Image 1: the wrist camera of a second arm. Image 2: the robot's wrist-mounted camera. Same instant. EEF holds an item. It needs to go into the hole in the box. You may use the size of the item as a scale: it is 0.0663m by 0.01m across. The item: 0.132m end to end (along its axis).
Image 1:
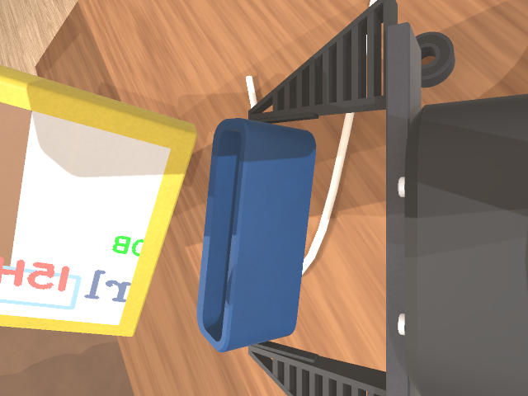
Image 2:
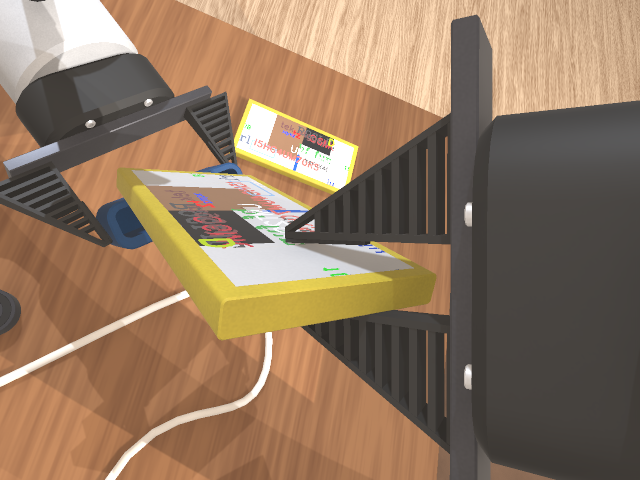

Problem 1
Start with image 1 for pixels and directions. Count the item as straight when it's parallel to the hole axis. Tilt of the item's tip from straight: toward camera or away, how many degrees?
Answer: Toward, 12.0°
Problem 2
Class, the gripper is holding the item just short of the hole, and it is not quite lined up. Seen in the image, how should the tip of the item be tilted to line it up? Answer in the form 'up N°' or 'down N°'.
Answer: up 12.8°
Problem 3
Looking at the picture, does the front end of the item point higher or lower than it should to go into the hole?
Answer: lower
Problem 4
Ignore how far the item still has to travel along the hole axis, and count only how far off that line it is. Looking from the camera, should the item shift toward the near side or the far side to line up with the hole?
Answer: Far side
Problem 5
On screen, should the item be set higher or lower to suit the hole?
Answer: higher
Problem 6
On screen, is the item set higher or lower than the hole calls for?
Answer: lower
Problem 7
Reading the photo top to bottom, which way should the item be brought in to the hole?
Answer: Toward the top
